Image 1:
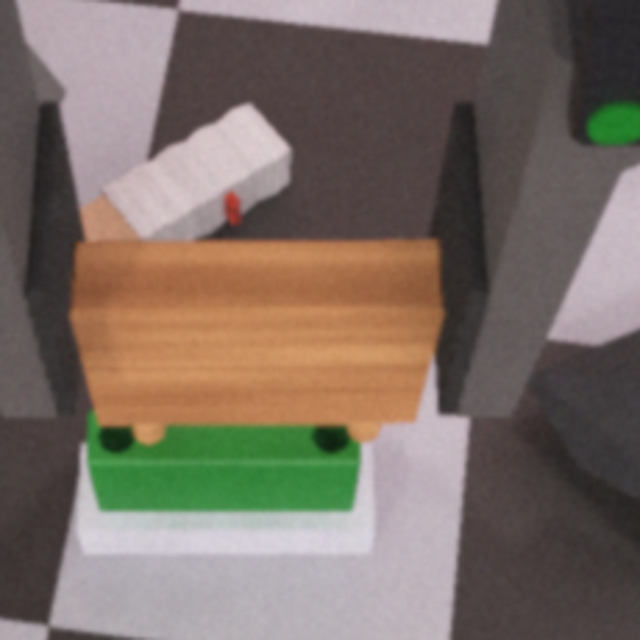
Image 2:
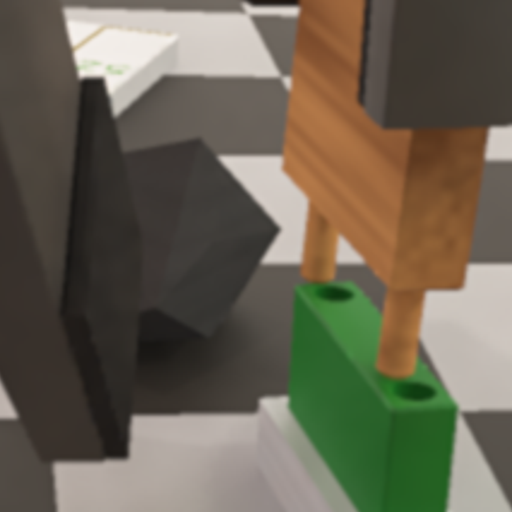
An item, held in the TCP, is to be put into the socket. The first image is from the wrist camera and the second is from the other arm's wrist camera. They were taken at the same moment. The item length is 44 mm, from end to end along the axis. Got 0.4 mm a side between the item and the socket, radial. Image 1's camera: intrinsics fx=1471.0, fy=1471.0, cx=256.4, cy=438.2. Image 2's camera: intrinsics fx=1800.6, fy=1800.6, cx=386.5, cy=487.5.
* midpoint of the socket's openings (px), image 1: (223, 436)
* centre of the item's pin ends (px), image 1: (256, 429)
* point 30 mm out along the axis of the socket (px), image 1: (218, 326)
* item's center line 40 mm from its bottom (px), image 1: (256, 292)
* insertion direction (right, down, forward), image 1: [0.00, 0.42, 0.91]
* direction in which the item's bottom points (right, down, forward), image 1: [0.00, 0.37, 0.93]
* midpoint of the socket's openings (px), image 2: (371, 339)
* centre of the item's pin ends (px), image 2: (353, 323)
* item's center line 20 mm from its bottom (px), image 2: (374, 163)
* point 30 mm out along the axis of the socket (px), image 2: (392, 90)
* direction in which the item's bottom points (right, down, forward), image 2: [-0.13, 0.88, 0.45]
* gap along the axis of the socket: 0.2 mm
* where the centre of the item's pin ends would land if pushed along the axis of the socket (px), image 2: (353, 325)
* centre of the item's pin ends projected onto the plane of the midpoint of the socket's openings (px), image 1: (256, 430)

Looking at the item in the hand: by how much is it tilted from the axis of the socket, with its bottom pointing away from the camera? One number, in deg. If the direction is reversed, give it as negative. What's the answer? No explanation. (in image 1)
3

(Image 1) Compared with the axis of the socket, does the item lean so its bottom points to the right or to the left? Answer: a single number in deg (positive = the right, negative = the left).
0

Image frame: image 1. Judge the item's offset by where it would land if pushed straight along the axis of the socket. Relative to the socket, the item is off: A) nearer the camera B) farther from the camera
B
